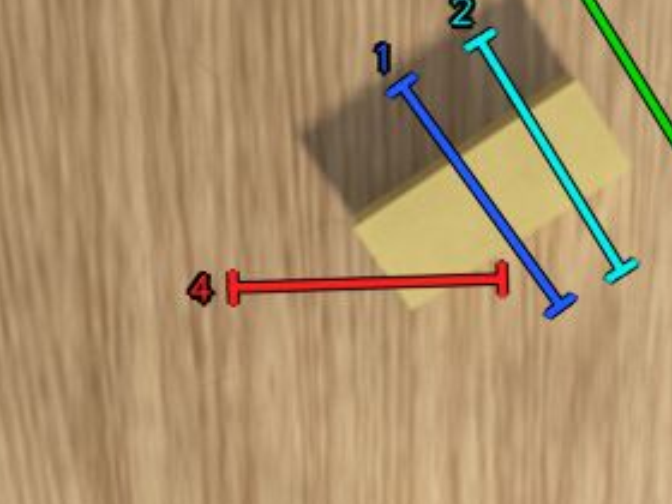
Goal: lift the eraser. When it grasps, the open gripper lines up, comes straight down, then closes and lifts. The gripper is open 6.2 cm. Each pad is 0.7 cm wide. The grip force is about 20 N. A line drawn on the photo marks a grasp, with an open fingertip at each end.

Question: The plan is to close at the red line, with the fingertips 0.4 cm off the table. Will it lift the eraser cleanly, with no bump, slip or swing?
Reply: No
